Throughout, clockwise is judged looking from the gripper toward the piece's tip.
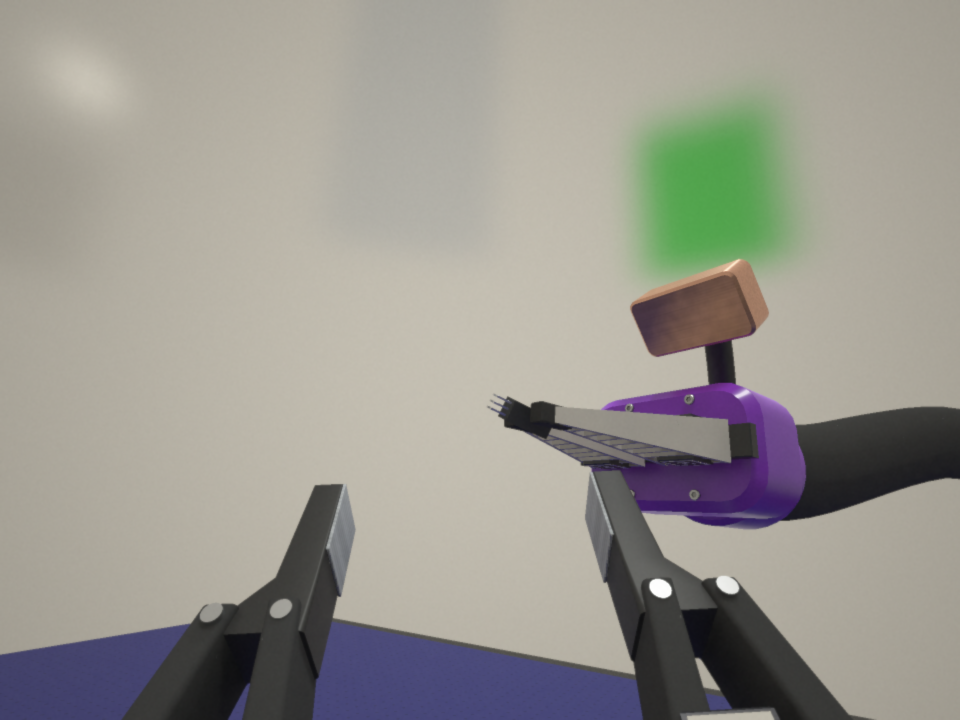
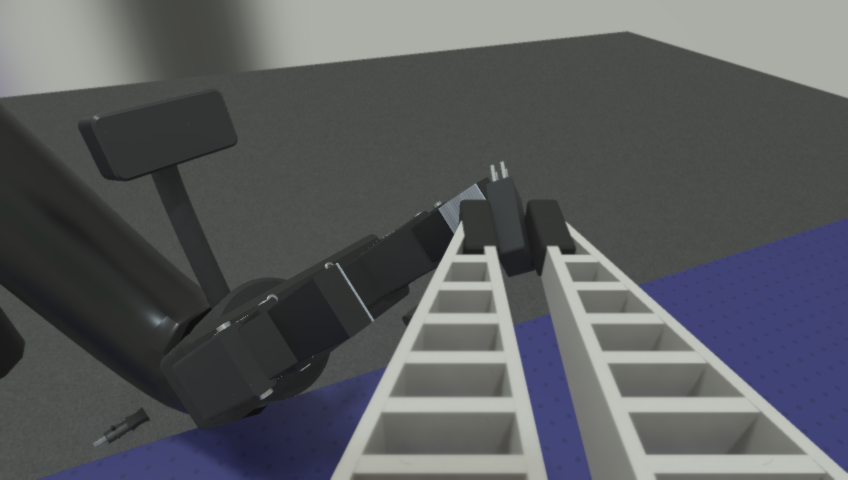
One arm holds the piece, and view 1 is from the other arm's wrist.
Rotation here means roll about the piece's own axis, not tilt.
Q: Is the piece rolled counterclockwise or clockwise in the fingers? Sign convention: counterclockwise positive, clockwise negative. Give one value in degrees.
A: 25
